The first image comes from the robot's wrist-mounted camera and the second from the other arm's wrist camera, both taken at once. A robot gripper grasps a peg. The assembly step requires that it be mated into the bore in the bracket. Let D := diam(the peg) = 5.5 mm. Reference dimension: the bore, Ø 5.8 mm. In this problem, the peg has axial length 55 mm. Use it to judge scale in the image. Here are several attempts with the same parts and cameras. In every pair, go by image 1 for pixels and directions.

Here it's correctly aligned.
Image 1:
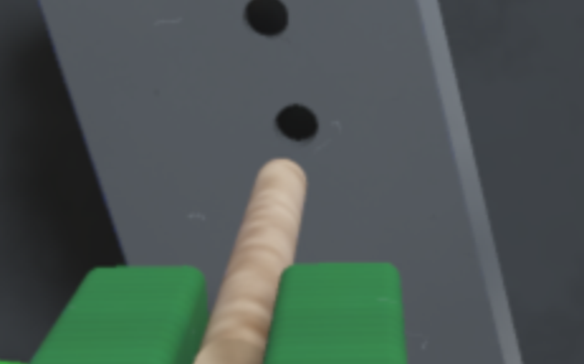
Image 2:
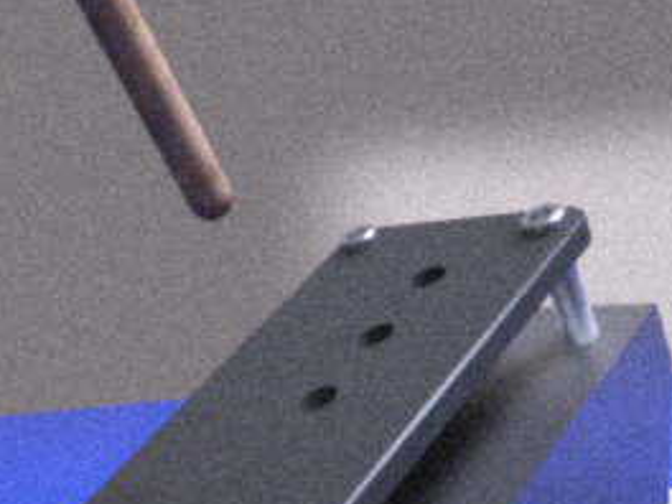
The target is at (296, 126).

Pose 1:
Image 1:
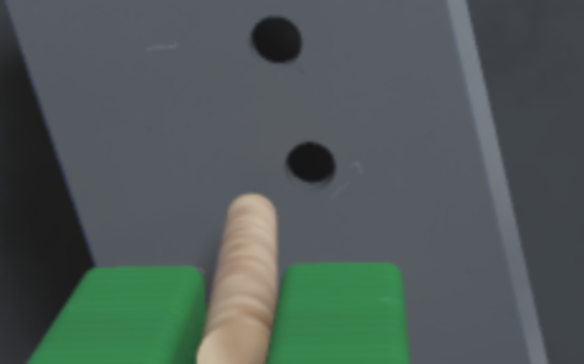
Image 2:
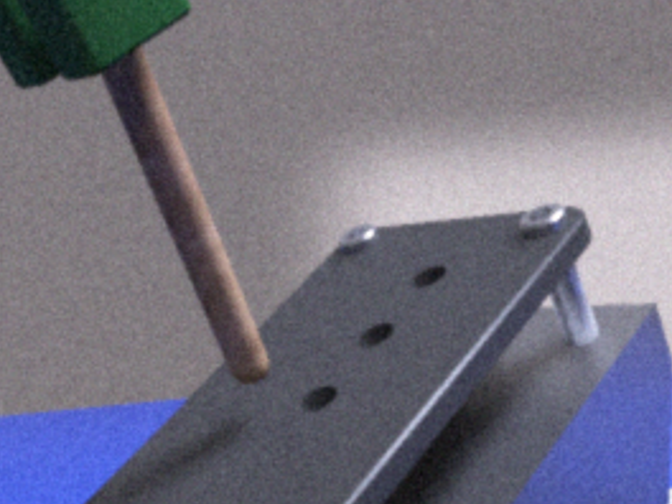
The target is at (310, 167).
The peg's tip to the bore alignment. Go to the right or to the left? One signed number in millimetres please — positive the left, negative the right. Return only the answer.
-6
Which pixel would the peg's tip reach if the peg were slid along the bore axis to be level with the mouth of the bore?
(255, 202)
